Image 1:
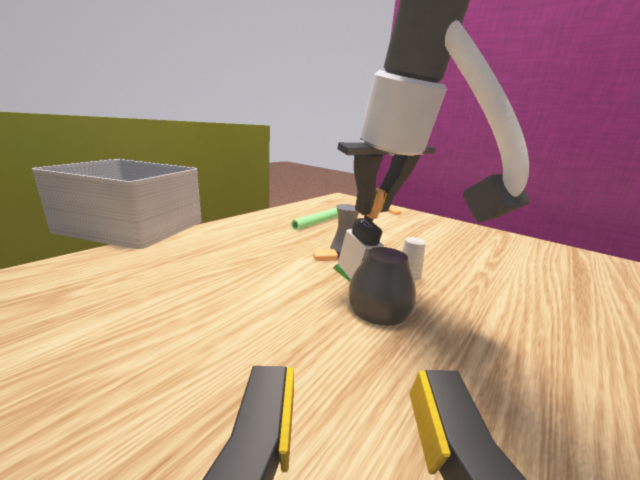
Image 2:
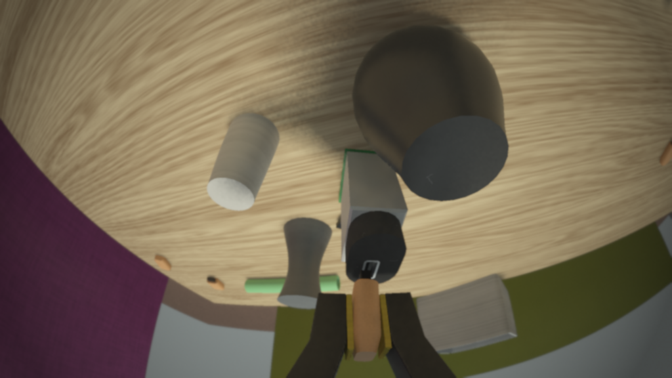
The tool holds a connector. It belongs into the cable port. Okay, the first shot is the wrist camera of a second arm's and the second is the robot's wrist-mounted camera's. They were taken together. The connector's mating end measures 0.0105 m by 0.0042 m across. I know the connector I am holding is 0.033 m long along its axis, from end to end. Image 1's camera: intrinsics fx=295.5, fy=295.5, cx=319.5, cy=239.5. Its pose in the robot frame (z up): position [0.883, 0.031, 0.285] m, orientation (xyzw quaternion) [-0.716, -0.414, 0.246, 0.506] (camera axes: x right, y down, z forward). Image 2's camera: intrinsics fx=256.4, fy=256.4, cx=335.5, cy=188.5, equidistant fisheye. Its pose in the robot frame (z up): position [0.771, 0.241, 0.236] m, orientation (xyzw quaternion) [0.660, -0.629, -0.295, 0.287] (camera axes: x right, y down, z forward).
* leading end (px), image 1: x=368, y=220
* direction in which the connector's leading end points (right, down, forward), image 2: [0.06, -0.59, 0.80]
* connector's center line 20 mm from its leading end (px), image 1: x=374, y=202
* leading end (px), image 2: x=364, y=277
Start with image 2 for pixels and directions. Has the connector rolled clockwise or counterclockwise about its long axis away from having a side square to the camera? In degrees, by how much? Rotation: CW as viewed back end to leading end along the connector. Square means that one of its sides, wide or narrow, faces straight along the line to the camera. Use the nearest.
7.8 degrees clockwise
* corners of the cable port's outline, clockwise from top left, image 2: x=366, y=261, x=378, y=262, x=372, y=277, x=361, y=277
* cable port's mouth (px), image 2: x=369, y=270
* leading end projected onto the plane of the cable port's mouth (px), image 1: x=367, y=222
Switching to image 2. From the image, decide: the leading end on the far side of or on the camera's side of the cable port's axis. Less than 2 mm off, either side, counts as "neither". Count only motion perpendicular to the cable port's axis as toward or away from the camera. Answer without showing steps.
neither
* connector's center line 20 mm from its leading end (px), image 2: x=364, y=322
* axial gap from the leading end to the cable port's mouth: 0.27 cm
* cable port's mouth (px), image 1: x=366, y=223
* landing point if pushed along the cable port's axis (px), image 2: x=363, y=271
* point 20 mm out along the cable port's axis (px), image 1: x=371, y=205
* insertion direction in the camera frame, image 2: [0.01, -0.59, 0.81]
